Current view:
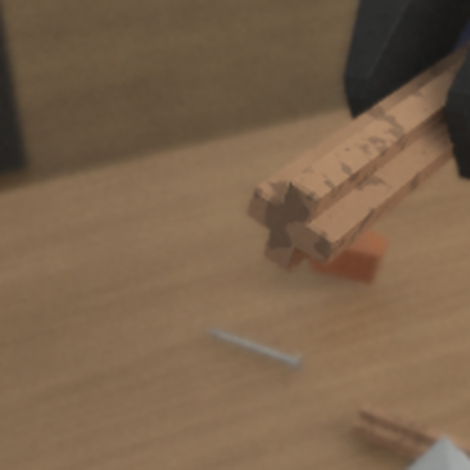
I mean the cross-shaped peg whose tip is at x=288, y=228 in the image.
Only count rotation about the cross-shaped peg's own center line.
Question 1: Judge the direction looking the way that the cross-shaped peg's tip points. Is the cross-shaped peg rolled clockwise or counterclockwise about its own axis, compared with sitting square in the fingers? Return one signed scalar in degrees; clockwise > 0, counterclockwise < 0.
-23

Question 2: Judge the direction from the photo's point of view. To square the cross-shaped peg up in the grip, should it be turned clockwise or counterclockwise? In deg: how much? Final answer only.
Counterclockwise, 23 deg

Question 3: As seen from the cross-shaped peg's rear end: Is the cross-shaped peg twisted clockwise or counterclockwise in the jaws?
Counterclockwise

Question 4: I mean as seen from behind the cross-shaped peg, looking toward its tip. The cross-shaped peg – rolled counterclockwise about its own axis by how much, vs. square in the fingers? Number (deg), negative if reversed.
23
